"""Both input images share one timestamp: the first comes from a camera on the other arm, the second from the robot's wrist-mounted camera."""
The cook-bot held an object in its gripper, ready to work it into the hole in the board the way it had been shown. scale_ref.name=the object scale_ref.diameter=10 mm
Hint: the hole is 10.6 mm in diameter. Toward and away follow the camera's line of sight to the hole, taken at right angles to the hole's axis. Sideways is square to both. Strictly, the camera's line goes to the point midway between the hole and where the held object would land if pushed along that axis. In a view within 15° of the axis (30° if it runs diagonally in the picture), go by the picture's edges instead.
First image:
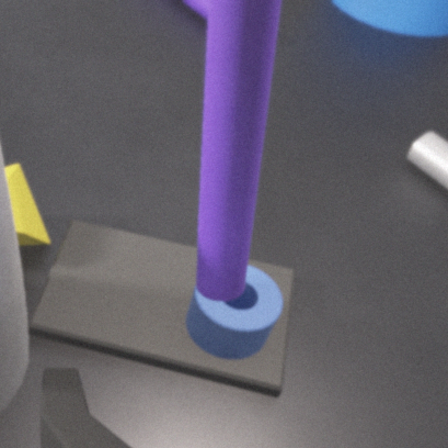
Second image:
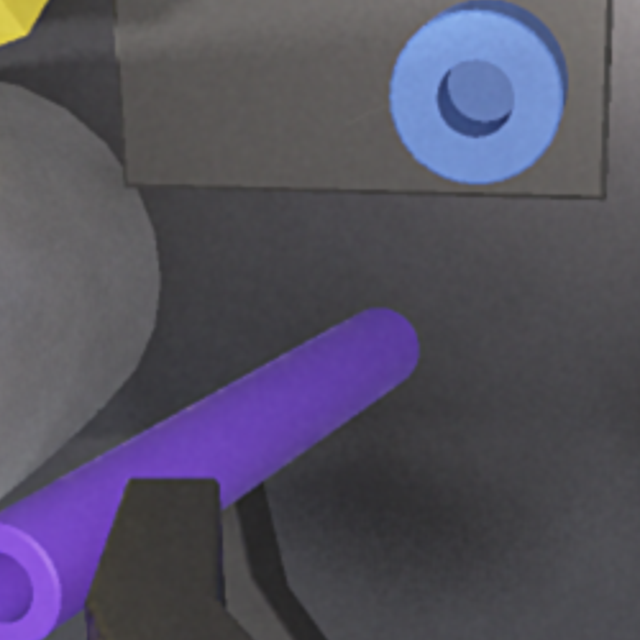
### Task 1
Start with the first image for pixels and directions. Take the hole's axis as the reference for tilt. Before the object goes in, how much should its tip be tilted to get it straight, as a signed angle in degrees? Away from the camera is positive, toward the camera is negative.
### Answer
+4°

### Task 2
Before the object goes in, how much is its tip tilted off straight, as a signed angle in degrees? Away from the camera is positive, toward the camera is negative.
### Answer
-4°

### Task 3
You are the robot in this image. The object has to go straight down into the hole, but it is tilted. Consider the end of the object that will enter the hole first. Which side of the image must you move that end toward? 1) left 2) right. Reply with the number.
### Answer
1

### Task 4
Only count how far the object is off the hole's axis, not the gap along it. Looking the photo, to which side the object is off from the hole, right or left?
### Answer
Left

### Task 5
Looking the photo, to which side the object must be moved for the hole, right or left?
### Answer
Right

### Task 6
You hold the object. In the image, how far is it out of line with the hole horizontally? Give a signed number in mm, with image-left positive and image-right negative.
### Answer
+4.8 mm

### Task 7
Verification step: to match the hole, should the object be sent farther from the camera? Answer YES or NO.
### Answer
YES

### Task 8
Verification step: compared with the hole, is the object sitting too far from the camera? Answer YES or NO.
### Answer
NO

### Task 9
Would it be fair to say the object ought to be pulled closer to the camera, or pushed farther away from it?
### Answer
pushed
